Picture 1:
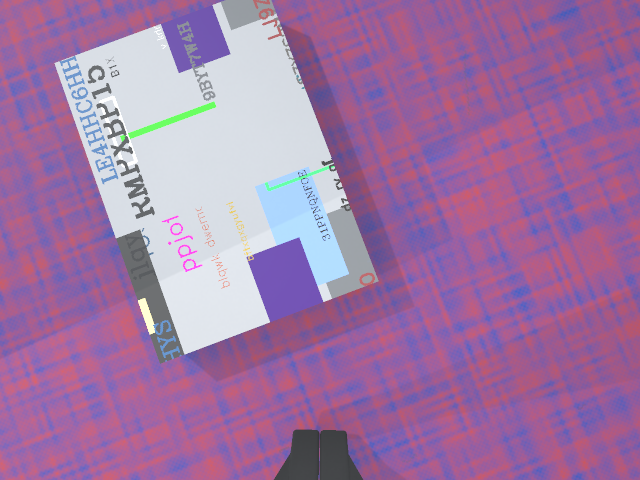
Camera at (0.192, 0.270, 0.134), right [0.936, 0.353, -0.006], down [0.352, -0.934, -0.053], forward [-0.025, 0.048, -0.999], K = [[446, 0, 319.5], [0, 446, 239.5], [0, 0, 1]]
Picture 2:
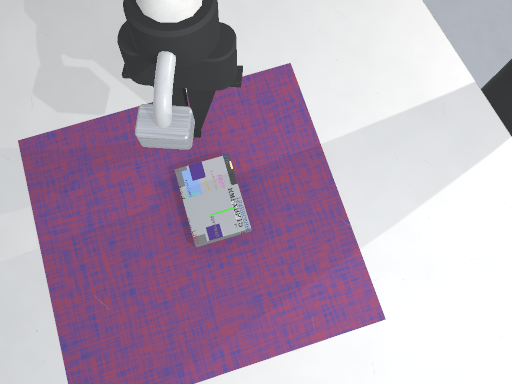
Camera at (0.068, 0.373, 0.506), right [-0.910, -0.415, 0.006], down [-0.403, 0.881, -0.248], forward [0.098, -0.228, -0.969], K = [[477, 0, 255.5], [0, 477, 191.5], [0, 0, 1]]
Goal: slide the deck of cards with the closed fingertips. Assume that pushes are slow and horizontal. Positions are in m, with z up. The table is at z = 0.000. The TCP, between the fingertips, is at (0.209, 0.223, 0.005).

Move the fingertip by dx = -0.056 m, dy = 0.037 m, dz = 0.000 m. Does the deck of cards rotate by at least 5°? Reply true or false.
true

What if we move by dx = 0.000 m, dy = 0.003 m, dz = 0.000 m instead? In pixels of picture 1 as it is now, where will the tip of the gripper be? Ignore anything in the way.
(323, 432)

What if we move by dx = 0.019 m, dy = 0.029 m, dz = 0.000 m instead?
(417, 369)

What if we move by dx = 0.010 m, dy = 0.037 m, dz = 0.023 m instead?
(414, 343)
